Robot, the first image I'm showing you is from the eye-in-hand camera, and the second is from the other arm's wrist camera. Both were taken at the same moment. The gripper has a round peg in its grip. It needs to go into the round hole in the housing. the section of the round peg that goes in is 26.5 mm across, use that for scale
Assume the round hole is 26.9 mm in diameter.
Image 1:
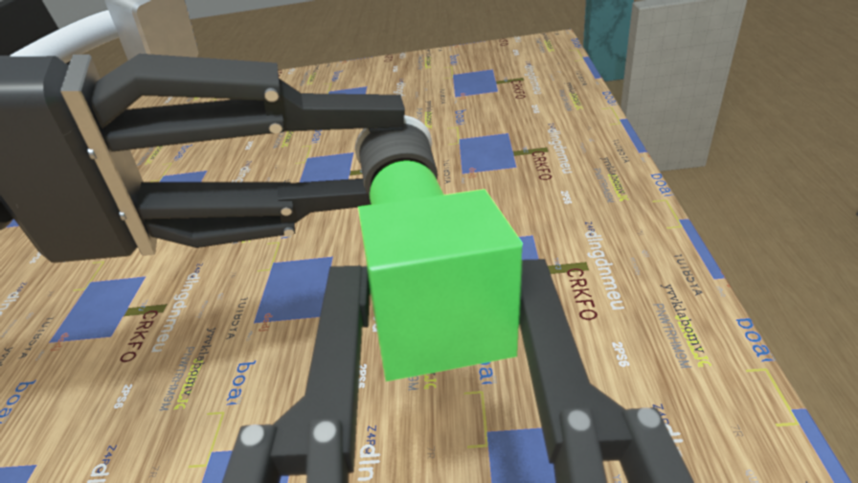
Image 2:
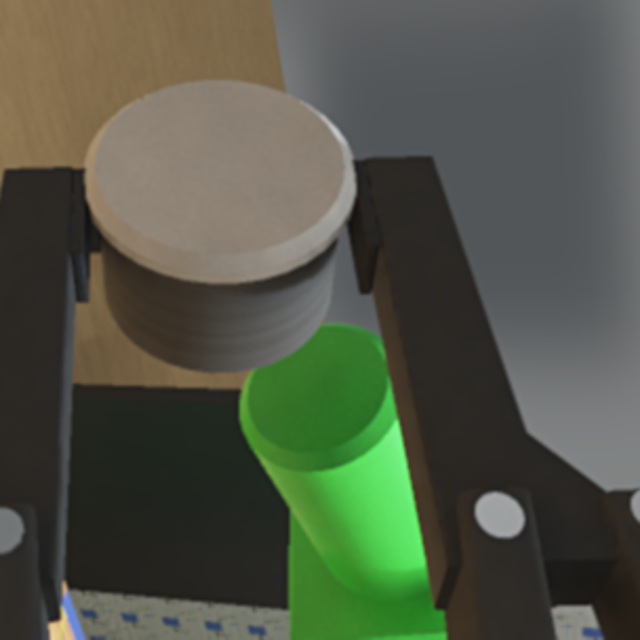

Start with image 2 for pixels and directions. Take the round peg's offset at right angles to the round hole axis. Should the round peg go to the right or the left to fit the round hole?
It should go to the left.
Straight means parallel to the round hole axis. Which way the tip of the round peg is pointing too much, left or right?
It points too much to the left.
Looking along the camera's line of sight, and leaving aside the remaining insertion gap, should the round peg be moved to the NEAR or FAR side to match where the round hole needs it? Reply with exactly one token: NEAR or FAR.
FAR
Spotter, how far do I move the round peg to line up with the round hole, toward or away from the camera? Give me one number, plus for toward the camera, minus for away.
-1.6 mm
